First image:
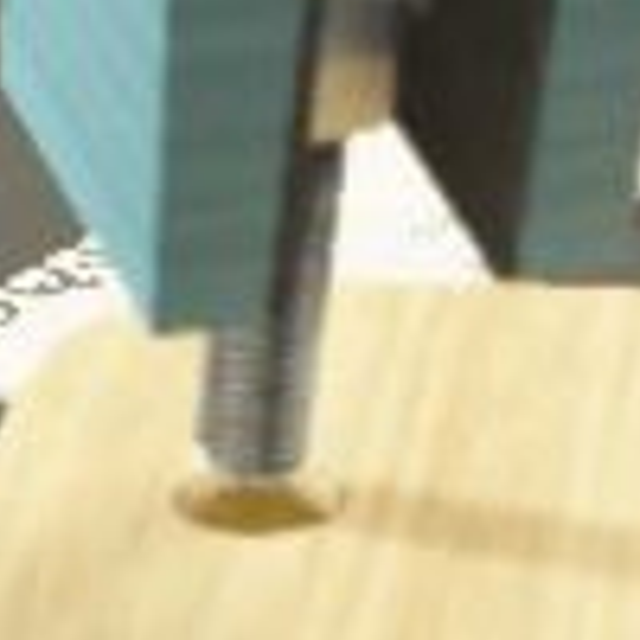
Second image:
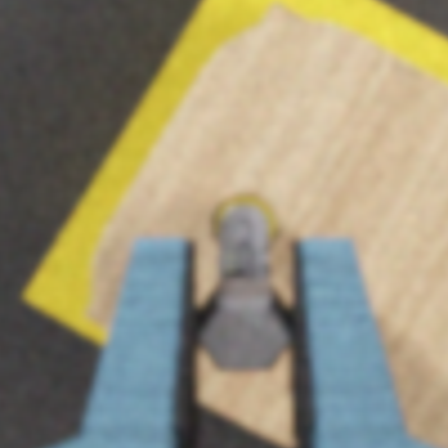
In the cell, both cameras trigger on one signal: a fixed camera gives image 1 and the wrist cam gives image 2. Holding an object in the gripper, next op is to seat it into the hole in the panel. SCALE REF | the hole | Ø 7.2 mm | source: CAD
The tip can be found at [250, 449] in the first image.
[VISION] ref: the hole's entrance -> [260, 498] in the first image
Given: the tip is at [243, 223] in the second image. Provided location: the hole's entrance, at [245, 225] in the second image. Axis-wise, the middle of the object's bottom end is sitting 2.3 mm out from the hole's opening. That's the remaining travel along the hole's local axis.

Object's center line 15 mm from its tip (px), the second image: [244, 283]
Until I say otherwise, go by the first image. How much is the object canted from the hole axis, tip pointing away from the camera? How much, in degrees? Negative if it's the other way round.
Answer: 14
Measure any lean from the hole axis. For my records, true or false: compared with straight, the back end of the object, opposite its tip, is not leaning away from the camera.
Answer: True
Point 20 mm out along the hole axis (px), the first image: [248, 118]
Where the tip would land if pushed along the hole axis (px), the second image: [244, 219]
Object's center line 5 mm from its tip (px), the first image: [260, 369]
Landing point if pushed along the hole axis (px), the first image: [251, 492]
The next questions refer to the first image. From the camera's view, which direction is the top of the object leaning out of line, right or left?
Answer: Right
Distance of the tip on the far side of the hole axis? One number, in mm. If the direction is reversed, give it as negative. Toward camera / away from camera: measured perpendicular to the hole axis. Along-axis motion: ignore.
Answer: 1
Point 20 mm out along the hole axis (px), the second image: [241, 261]
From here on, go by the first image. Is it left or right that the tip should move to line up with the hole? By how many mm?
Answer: 0 mm
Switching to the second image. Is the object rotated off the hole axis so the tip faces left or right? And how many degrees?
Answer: 1° left
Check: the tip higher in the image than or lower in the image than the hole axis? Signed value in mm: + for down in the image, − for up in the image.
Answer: -1
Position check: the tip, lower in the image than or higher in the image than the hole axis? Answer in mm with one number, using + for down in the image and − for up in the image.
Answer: -1
